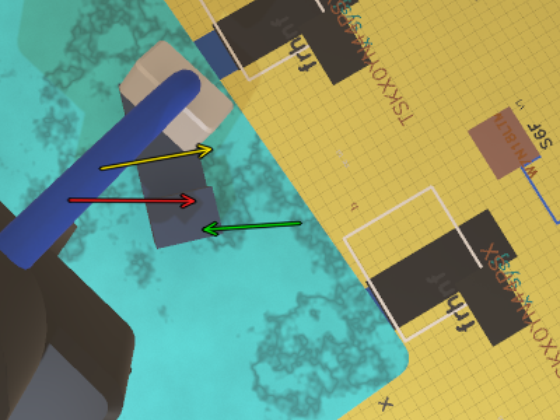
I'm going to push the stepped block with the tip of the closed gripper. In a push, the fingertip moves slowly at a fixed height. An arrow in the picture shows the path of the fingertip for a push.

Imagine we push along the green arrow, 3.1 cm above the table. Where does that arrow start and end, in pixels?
From [299, 223] to [204, 229]

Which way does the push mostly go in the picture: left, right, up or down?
left

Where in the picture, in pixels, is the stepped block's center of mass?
[171, 175]

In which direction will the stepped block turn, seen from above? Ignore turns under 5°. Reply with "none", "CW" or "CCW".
CW
